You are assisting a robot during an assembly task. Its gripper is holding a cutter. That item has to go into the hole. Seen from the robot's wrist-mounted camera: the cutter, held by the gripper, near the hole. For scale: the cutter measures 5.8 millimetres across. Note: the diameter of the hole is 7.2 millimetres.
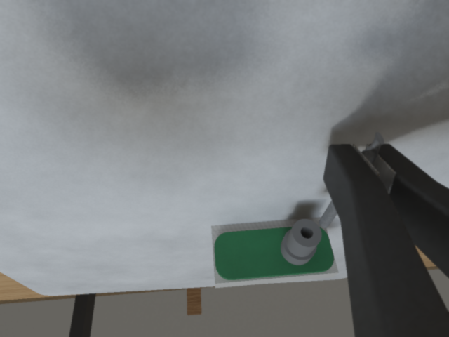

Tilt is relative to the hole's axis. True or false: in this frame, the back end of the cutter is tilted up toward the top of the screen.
True
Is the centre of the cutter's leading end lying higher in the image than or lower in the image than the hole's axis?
higher
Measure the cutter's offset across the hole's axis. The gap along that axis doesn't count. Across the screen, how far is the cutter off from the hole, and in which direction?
7 mm to the right
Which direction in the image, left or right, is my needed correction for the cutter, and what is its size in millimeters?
Left, 7 mm
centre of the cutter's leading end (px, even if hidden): (323, 223)
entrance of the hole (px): (306, 232)
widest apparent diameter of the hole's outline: 13 px
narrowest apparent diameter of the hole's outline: 11 px
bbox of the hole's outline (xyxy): [300, 226, 313, 238]
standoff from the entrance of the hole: 1.0 cm
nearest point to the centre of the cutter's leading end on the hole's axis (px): (310, 226)
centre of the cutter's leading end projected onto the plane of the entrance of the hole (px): (319, 230)
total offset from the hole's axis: 0.7 cm
